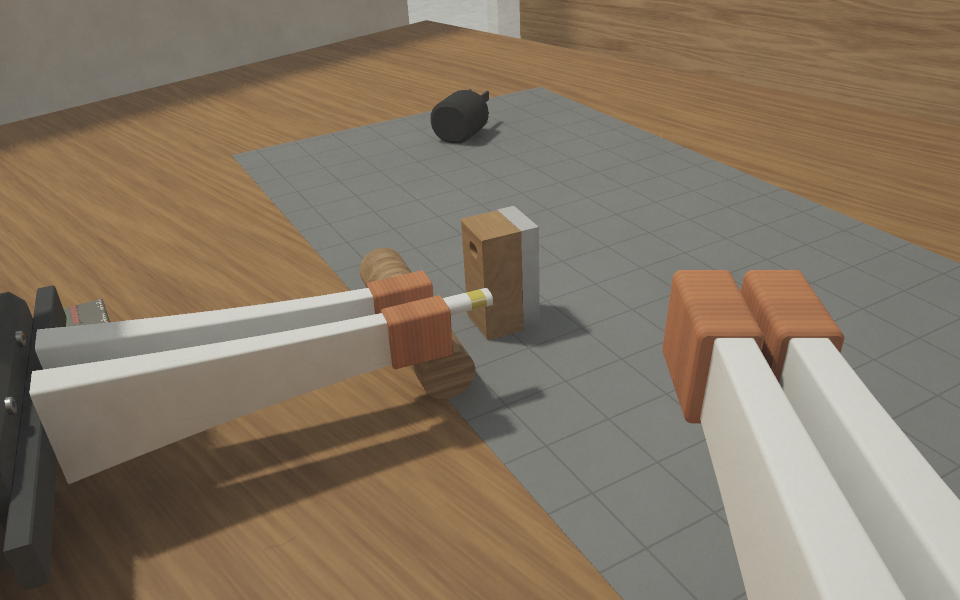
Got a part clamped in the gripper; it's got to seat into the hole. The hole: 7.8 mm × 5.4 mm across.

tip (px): (489, 296)
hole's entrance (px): (473, 249)
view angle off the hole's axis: 71°
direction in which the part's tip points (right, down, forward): [0.93, -0.23, 0.29]
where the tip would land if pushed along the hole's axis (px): (514, 289)
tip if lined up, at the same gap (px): (450, 255)
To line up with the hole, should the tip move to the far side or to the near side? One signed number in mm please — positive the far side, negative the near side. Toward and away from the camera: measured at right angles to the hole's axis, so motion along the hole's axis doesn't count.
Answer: 32
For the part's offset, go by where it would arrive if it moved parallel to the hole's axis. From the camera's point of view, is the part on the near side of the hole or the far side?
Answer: The near side.
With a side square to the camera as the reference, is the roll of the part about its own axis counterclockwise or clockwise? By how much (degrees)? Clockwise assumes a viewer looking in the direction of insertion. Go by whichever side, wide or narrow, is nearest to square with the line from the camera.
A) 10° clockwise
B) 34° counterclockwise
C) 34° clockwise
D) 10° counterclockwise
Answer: C
